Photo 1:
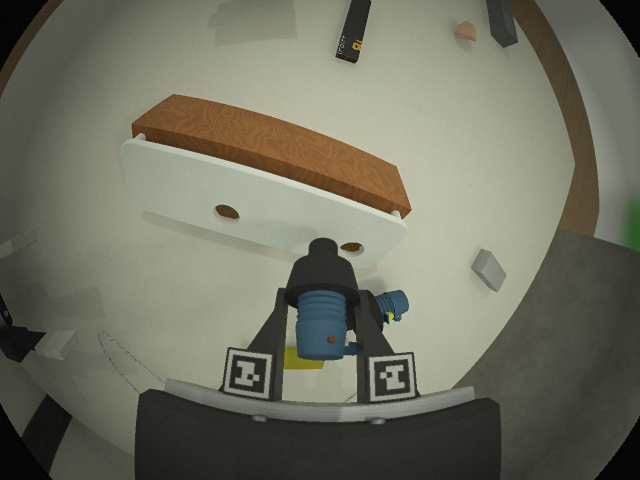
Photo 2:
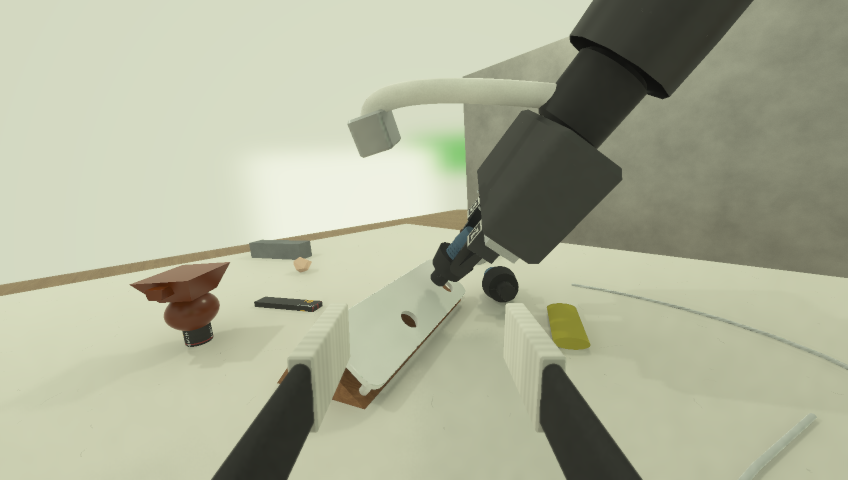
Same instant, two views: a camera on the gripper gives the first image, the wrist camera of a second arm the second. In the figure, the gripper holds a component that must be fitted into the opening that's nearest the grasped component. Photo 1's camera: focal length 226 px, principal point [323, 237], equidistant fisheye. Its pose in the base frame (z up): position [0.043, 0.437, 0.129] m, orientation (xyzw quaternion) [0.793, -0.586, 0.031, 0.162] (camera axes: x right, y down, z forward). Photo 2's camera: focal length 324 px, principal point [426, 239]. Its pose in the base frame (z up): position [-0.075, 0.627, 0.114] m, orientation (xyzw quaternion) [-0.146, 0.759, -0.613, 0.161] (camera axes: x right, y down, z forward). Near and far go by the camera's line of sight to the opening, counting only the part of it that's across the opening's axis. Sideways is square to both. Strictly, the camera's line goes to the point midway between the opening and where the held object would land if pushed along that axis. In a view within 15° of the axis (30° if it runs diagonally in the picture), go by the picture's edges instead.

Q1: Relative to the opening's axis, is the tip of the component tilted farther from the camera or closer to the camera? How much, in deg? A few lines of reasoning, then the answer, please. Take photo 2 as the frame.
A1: Tip at [437, 280]
10 mm back along its center line: [444, 271]
If it were straight, that would be at [444, 271]
The difference has a component of 0.0 px farther from the camera
At about 0.6 px/mm, that's 0.0 / 0.6 = 0.0 mm
Its tail end leans asin(0.0 / 10) = 0° that way
Answer: 0 deg
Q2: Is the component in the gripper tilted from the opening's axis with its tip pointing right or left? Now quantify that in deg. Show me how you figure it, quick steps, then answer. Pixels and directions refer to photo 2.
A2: Tip at [437, 280]
10 mm back along its center line: [444, 271]
If it were straight, that would be at [444, 271]
The difference has a component of 0.0 px right
At about 1.3 px/mm, that's 0.0 / 1.3 = 0.0 mm
Its tail end leans asin(0.0 / 10) = 0° that way
Answer: 0 deg
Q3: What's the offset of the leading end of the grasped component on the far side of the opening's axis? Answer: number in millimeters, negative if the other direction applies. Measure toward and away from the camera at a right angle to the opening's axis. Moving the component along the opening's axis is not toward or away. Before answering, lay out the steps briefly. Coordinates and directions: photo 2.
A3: Photo 2: tip at [437, 280], opening at [446, 285]
Photo 1: tip at [323, 246], opening at [351, 250]
Let g be the gap along the axis, d the offset away from photo 2's camera, and s the offset to the right in photo 2
s ≈ -8.7 mm
In photo 2 it looks -2.0 mm out along the axis: 0.87 g + 0.49 d + 0.01 s = -2.0
In photo 1 it looks -12.9 mm across the axis (right is positive): 0.9 d - 0.44 s = -12.9
Solving: g = 8.3 mm, d = -18.6 mm
Answer: -18.6
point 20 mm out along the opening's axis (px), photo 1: [353, 283]
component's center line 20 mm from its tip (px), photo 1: [322, 285]
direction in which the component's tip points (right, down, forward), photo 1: [0.02, -0.78, 0.63]
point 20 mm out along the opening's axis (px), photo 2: [460, 269]
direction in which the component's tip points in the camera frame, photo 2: [-0.54, 0.73, 0.42]
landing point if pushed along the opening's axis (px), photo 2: [431, 287]
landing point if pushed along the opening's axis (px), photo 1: [323, 232]
